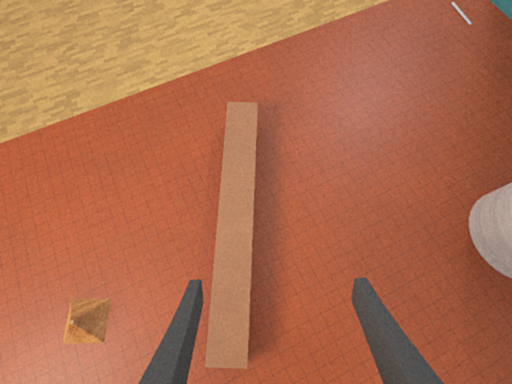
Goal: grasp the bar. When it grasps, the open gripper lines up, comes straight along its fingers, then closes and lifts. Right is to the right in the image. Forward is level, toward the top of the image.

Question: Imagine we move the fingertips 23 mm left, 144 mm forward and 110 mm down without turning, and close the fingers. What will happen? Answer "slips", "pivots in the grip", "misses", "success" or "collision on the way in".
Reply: success
